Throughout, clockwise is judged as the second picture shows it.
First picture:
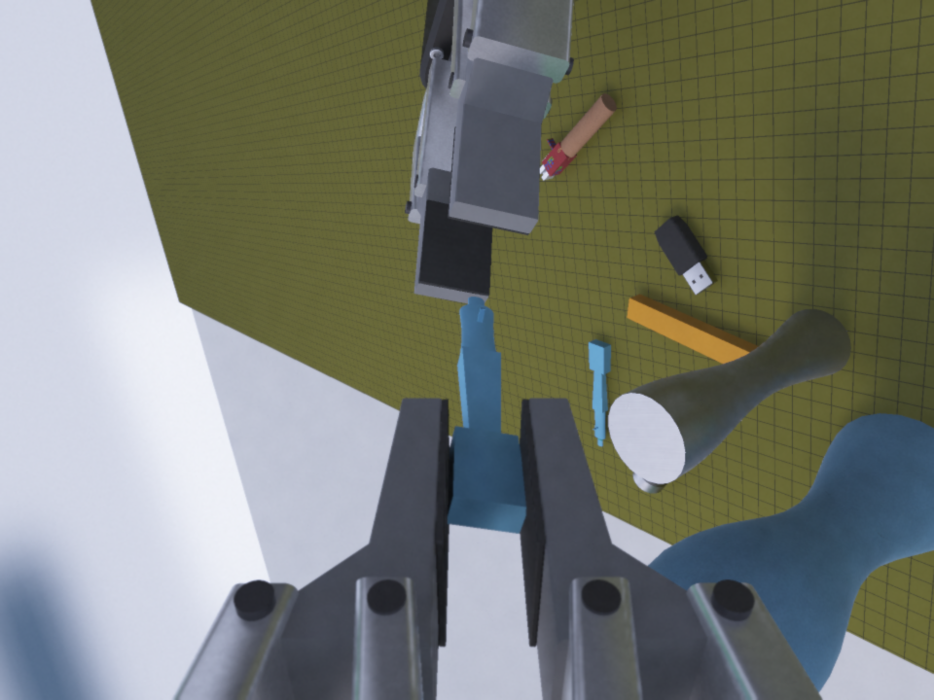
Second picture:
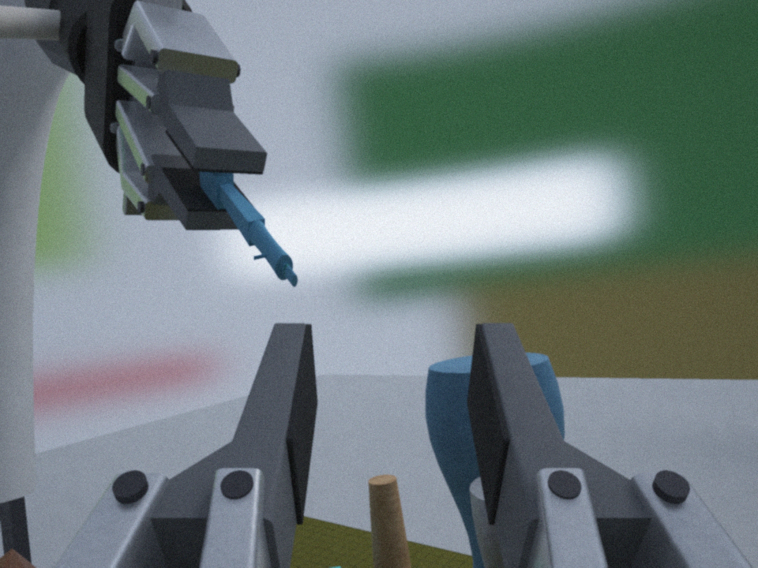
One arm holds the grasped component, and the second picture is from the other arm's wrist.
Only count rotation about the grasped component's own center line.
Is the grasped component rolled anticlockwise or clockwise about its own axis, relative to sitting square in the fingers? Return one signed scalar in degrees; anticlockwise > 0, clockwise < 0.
12
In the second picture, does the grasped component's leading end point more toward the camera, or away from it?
Toward
